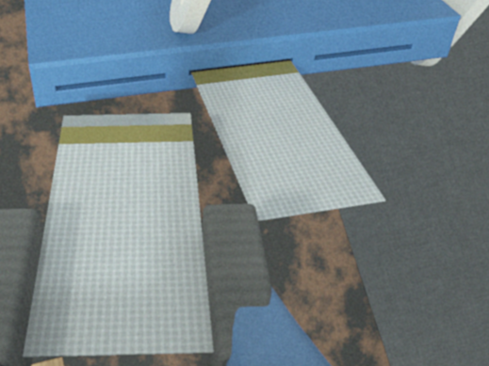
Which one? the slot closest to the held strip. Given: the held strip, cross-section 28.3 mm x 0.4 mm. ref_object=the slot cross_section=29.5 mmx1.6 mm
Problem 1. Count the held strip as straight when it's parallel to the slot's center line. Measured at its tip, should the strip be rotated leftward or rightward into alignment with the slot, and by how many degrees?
Leftward, 10°

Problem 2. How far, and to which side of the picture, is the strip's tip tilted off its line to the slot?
10° to the right

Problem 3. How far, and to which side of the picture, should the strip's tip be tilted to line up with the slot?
10° to the left

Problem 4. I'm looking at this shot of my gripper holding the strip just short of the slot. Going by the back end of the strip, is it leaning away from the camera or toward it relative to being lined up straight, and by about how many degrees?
Toward the camera, 2°

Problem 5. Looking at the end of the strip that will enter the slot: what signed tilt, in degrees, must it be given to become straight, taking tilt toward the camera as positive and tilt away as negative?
2°

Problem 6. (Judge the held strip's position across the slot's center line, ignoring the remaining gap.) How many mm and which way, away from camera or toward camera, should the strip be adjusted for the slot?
8.8 mm away from the camera.

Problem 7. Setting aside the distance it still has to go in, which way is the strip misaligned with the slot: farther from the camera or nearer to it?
Nearer

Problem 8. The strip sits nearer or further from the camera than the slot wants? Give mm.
Nearer, 8.8 mm.
